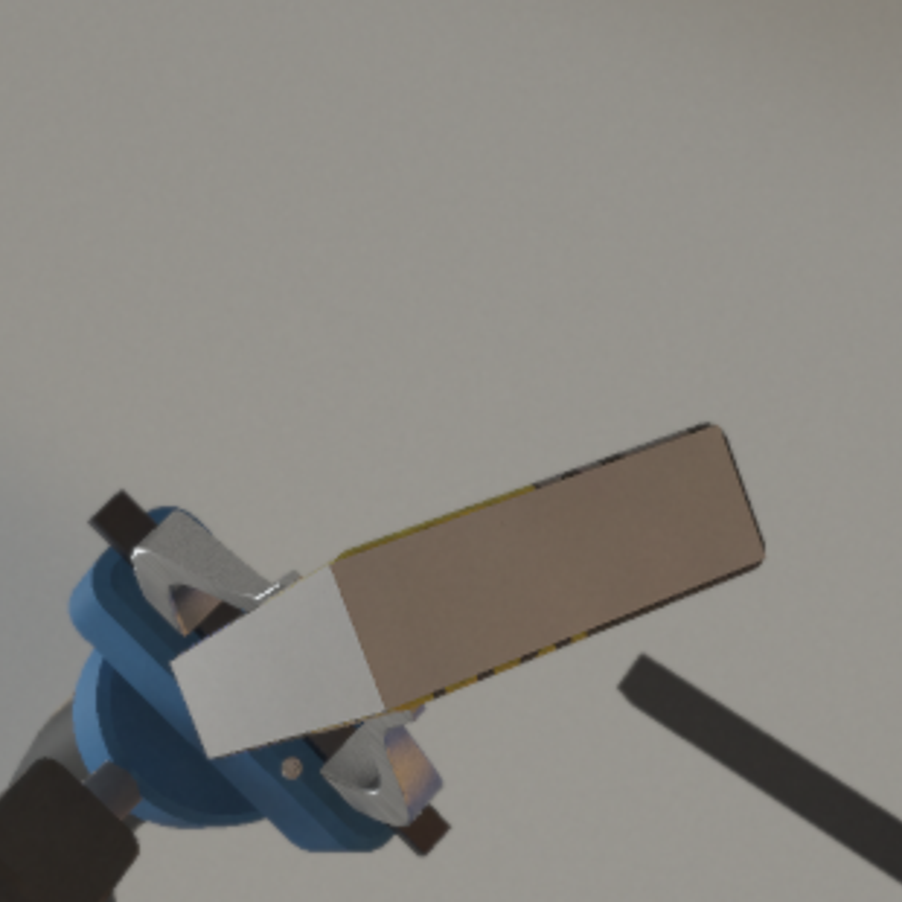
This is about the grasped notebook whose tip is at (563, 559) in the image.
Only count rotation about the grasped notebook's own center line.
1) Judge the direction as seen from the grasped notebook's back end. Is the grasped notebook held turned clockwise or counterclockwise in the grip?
counterclockwise
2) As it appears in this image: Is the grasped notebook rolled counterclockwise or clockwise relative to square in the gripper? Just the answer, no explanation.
clockwise
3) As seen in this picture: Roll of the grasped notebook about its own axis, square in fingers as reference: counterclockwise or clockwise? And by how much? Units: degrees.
24° clockwise
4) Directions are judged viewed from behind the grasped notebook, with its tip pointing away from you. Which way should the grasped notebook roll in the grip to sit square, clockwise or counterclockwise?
clockwise
